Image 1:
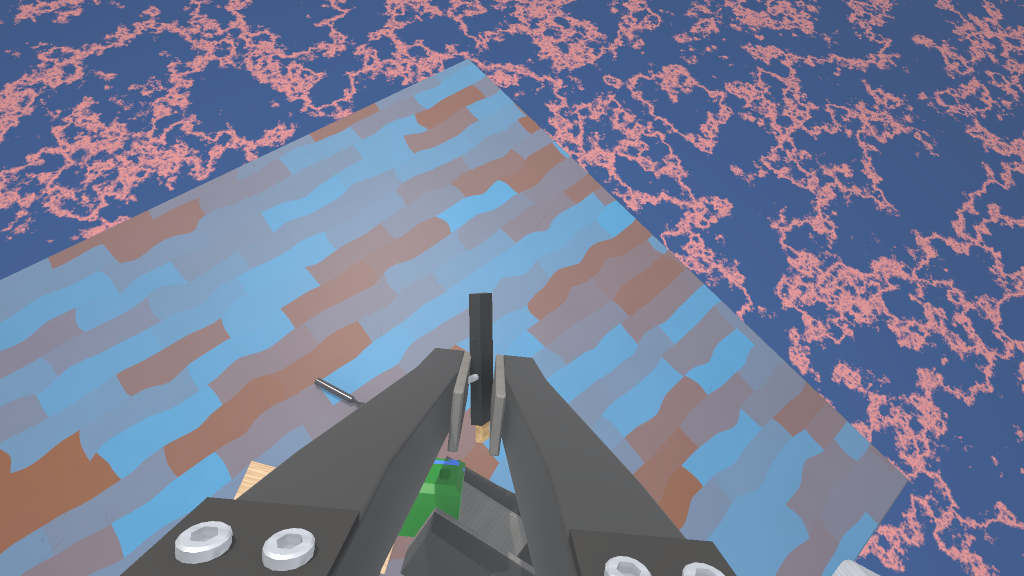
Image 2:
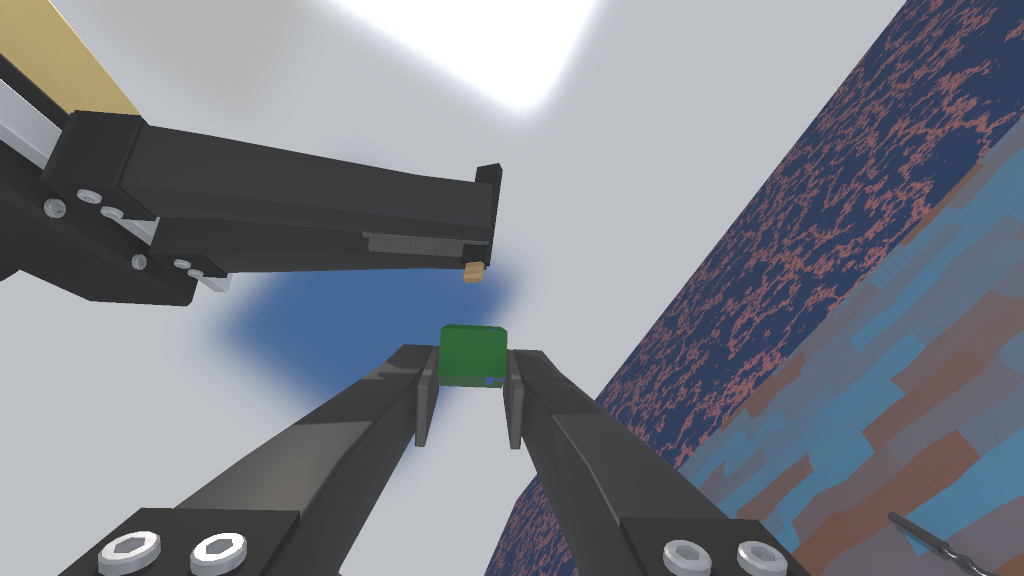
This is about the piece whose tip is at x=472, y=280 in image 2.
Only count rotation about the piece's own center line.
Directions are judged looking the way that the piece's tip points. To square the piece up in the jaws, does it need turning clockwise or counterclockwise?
counterclockwise
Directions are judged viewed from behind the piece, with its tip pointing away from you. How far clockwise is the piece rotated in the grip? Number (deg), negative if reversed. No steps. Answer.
26
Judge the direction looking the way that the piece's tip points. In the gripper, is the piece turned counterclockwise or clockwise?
clockwise
